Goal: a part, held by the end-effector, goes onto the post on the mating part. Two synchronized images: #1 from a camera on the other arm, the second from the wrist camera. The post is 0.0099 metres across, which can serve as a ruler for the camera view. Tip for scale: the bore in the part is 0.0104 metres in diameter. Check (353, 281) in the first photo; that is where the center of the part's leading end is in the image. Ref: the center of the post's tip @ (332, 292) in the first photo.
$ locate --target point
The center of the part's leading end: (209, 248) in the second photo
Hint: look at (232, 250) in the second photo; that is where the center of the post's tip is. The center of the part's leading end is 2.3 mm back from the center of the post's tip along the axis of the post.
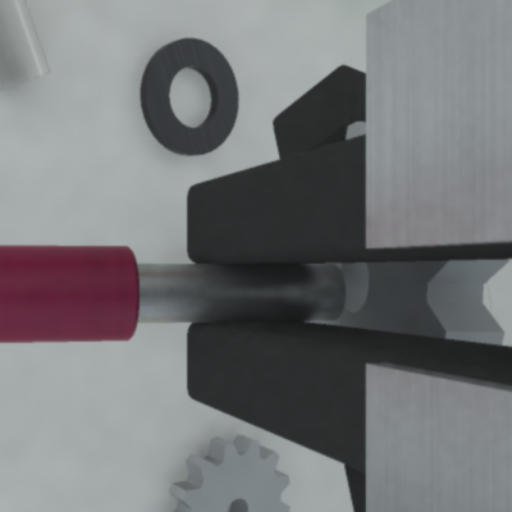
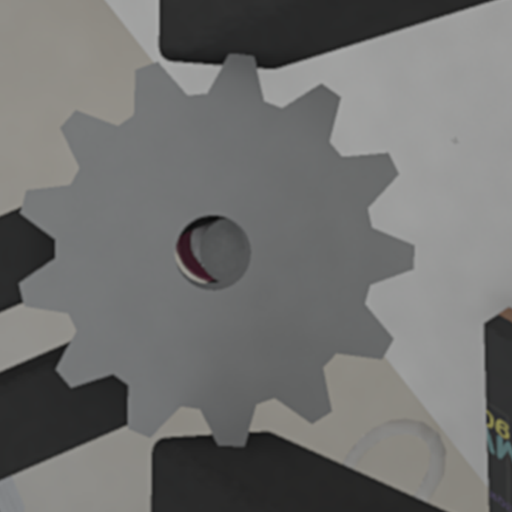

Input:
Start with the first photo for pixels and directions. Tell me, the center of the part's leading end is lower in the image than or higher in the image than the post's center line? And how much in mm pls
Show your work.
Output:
Leading end at (353, 281), post at (332, 292)
Gap along the axis ≈ 2.3 mm
Pushed straight on, it lands at (340, 281)
Its miss has a component of 10.7 px up in the image
Scale that way ≈ 5.85 px/mm
Offset = 10.7 / 5.85 = 1.8 mm
So: 1.8 mm higher
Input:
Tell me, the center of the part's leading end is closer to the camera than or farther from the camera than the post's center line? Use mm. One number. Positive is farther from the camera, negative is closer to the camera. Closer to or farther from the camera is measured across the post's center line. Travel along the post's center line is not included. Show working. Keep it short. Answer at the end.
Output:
Leading end at (353, 281), post at (332, 292)
Gap along the axis ≈ 2.3 mm
Pushed straight on, it lands at (340, 281)
Its miss has a component of 8.7 px closer to the camera
Scale that way ≈ 2.75 px/mm
Offset = 8.7 / 2.75 = 3.2 mm
So: -3.2
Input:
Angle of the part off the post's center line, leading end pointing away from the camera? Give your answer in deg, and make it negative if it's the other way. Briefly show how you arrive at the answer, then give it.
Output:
Leading end at (353, 281)
10 mm back along its center line: (407, 282)
If it were straight, that would be at (406, 281)
The difference has a component of 0.3 px closer to the camera
At about 3.26 px/mm, that's 0.3 / 3.26 = 0.1 mm
Its tail end leans asin(0.1 / 10) = 1° that way, so its leading end points farther from the camera
So: 1
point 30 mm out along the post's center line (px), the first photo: (485, 291)
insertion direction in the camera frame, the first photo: [-0.98, 0.00, -0.20]
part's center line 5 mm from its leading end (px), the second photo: (211, 250)
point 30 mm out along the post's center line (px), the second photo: (253, 263)
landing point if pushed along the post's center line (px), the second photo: (208, 247)
